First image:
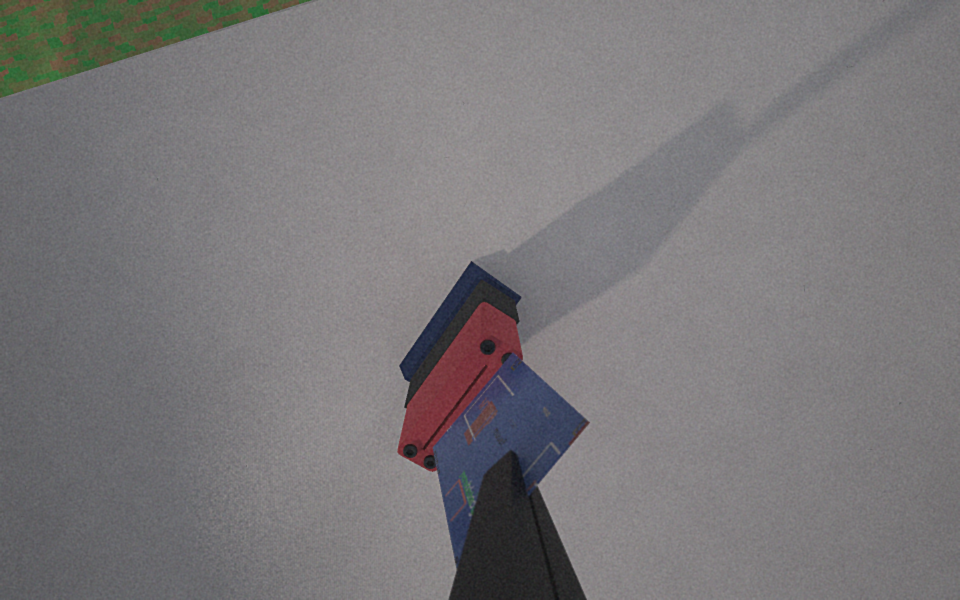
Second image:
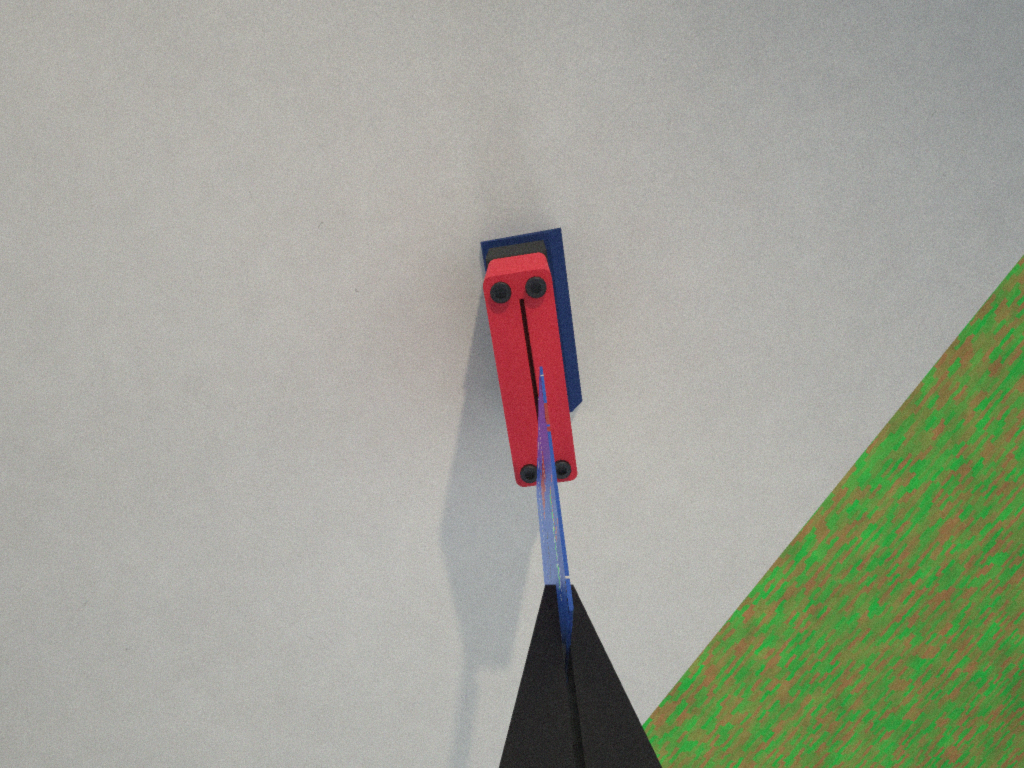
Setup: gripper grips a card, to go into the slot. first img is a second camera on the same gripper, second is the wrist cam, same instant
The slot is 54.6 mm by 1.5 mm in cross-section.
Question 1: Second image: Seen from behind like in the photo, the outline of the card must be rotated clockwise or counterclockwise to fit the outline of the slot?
counterclockwise
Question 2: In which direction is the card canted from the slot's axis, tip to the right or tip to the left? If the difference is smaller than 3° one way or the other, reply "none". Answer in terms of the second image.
none
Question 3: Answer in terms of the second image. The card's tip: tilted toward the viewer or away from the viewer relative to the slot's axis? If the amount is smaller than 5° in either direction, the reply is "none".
Toward
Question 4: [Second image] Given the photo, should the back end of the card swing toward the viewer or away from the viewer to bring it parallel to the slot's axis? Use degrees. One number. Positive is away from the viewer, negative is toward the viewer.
-16.2
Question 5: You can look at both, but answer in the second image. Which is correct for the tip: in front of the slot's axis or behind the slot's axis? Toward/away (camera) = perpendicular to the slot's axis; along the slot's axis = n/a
Behind
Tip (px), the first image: [473, 400]
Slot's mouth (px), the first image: [454, 409]
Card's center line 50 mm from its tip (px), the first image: [496, 445]
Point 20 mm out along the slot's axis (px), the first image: [452, 434]
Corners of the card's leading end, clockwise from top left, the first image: [510, 354], [512, 355], [436, 446], [434, 445]
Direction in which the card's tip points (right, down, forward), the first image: [-0.15, -0.11, 0.98]
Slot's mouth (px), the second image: [533, 377]
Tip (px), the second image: [539, 434]
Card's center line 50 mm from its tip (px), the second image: [551, 554]
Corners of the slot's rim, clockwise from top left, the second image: [519, 302], [524, 301], [545, 447], [541, 448]
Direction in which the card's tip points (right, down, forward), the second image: [-0.04, -0.59, 0.81]
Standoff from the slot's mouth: 13 mm
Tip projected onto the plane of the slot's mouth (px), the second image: [537, 419]
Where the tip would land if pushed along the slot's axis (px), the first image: [473, 385]
